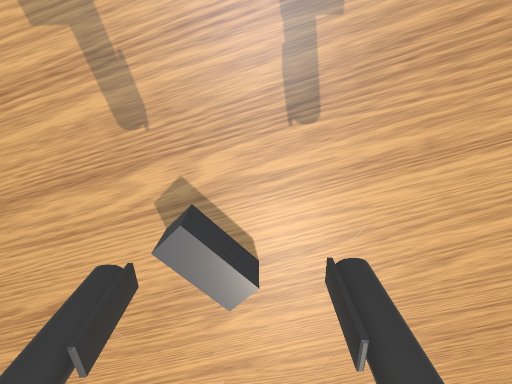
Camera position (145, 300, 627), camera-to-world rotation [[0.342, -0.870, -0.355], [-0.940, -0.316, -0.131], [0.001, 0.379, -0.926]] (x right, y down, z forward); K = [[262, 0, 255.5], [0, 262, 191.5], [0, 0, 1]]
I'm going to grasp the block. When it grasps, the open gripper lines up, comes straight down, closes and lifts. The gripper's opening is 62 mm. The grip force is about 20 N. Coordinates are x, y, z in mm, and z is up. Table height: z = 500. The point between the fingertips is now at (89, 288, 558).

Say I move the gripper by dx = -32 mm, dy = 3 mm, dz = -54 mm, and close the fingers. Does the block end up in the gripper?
Yes
